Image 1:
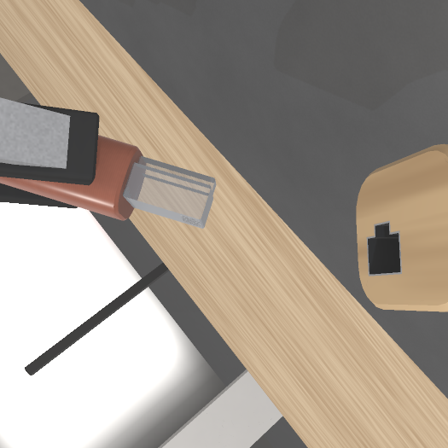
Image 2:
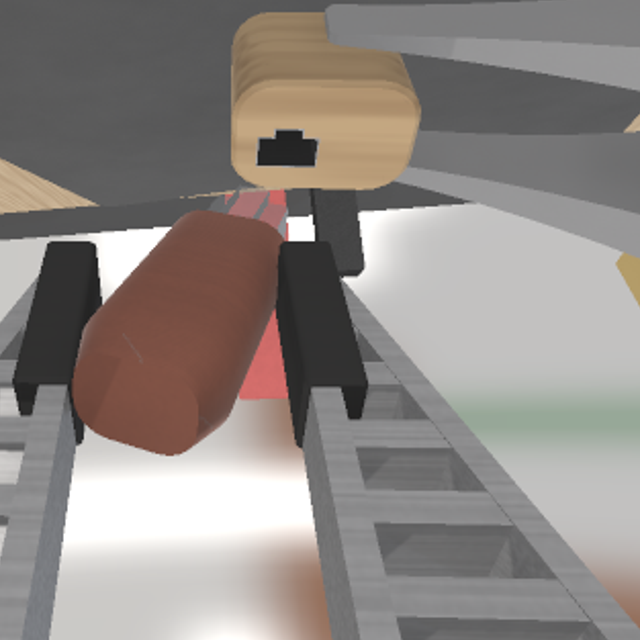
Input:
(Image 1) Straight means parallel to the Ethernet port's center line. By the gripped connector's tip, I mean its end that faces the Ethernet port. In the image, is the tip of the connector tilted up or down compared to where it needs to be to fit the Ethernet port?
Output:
down
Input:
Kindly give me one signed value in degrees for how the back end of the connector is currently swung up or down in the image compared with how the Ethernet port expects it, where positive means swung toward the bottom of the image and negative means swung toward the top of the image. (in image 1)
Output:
-17°
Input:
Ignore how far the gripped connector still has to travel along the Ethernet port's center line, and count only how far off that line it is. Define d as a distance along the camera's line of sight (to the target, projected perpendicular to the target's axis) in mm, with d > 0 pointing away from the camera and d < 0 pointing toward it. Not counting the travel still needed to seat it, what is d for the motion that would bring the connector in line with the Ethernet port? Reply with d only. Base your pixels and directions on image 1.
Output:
-9.5
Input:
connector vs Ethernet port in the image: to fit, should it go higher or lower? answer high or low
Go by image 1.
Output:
low
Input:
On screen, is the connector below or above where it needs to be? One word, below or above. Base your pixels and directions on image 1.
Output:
above
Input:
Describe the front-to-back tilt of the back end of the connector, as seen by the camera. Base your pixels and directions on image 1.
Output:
Leaning away from the camera
